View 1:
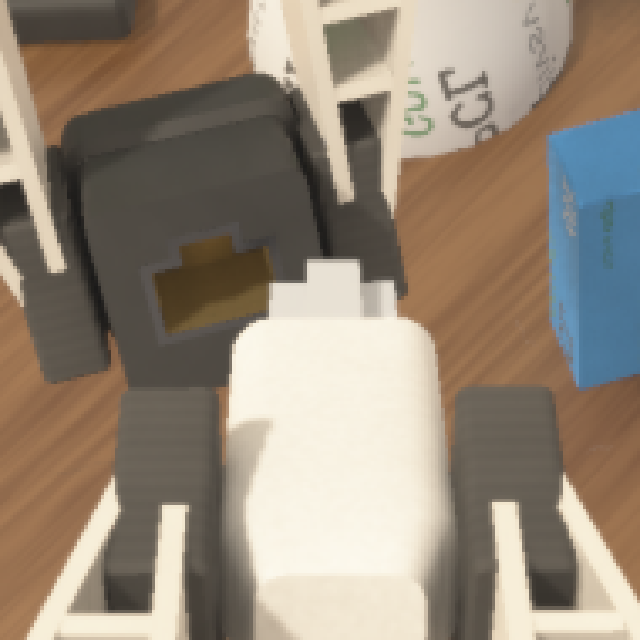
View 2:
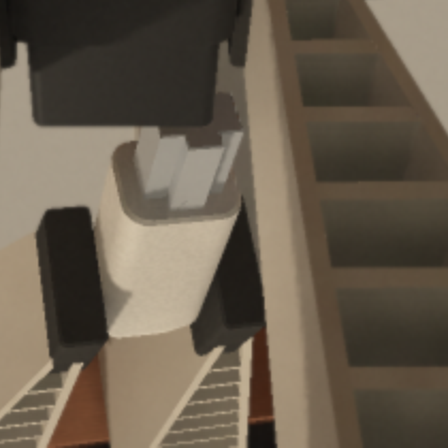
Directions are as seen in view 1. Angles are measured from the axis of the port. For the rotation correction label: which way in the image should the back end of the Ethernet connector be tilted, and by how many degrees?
Right, 8.5°

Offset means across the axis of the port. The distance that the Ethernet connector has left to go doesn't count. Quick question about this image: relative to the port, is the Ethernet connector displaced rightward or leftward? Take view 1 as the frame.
It's displaced rightward.

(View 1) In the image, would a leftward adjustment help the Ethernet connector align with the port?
Yes

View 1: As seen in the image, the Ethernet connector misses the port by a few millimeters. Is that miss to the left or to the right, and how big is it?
To the right, 10.1 mm

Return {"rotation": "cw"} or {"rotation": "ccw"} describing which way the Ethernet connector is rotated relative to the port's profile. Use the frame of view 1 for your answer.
{"rotation": "cw"}

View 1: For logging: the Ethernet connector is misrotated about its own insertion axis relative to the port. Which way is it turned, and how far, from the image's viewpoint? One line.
clockwise 10.7 degrees

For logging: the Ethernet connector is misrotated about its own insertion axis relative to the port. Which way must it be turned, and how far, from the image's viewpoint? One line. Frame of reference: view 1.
counterclockwise 10.7 degrees
